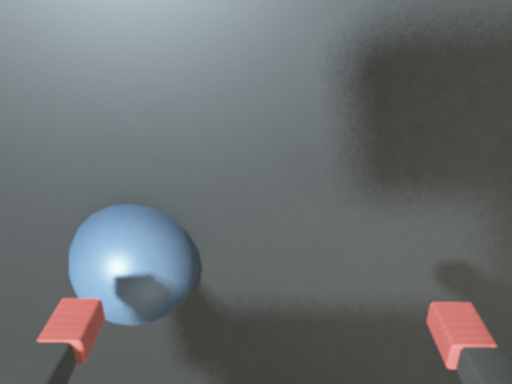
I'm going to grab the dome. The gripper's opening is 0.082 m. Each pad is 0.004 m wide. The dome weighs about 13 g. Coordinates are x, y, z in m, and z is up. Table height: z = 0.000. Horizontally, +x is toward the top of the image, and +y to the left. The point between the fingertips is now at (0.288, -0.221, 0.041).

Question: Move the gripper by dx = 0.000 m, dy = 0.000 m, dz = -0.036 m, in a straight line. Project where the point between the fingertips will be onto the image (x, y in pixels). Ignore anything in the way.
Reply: (265, 235)

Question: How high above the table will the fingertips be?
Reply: 0.006 m

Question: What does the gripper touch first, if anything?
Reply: The dome
